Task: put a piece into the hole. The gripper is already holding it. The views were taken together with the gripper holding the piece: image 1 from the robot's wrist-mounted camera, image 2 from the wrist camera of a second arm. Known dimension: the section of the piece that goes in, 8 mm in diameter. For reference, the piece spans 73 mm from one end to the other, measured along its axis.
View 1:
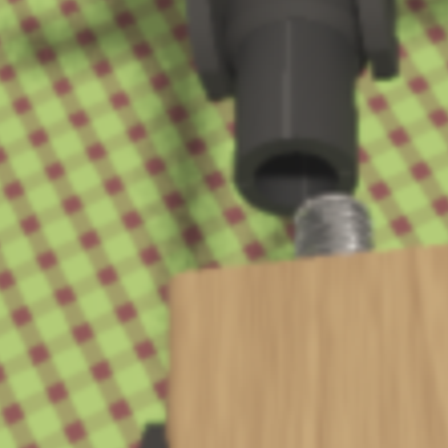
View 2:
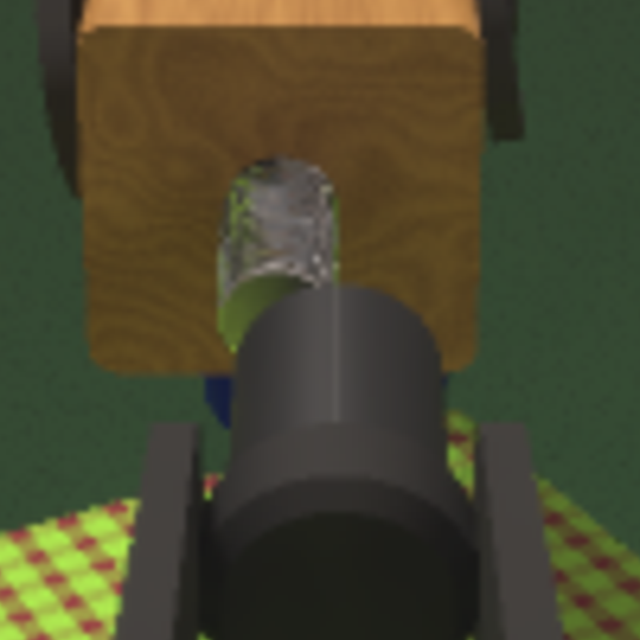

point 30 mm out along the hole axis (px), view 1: (296, 432)
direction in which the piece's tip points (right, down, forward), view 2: [0.00, 0.45, -0.89]
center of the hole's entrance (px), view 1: (296, 179)
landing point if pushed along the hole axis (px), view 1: (333, 173)
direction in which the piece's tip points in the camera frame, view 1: [0.00, -0.78, 0.62]
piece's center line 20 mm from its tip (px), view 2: (282, 169)
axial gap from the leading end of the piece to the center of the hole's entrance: 5.7 mm
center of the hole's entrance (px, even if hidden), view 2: (338, 374)
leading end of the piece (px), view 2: (277, 321)
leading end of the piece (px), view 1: (334, 217)
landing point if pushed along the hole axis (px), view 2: (275, 369)

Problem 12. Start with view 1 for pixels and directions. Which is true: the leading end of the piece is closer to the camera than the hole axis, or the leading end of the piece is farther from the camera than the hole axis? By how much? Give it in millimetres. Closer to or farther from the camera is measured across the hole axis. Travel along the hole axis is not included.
0.9 mm closer
